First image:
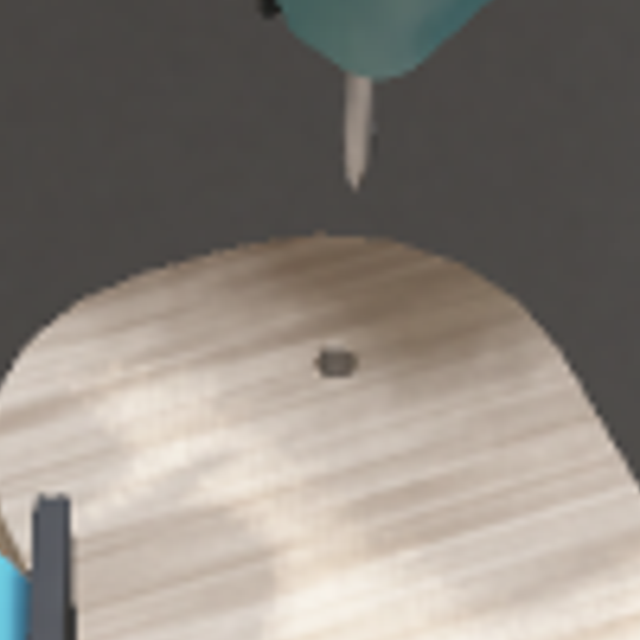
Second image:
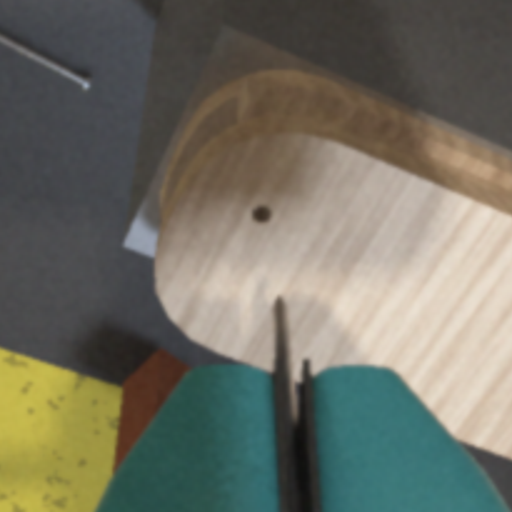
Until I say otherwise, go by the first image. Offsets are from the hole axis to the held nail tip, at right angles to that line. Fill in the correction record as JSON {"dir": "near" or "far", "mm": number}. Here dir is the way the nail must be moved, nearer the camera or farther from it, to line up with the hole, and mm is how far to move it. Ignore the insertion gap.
{"dir": "far", "mm": 1.6}

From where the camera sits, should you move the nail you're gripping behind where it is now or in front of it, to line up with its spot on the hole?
Behind
